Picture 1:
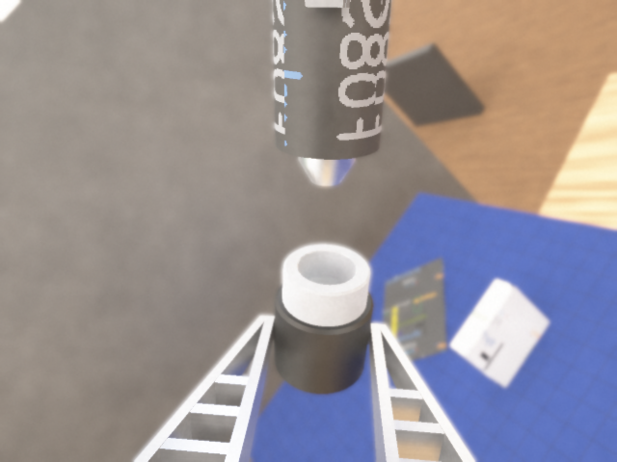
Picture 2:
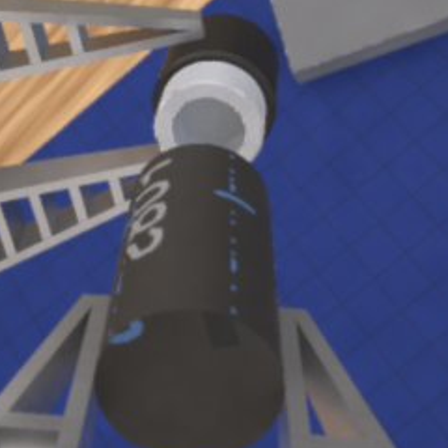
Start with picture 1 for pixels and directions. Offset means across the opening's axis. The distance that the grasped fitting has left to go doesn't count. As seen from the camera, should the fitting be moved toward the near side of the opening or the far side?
near

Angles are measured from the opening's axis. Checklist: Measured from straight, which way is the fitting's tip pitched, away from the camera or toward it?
The tip is pitched 5° toward the camera.

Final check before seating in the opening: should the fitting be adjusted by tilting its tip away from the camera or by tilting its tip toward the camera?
It should be adjusted by tilting its tip 5° away from the camera.

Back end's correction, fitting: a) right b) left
a

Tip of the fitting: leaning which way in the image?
Right

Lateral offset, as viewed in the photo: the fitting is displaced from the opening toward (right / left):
Left

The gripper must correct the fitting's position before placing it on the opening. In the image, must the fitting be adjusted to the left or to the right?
To the right
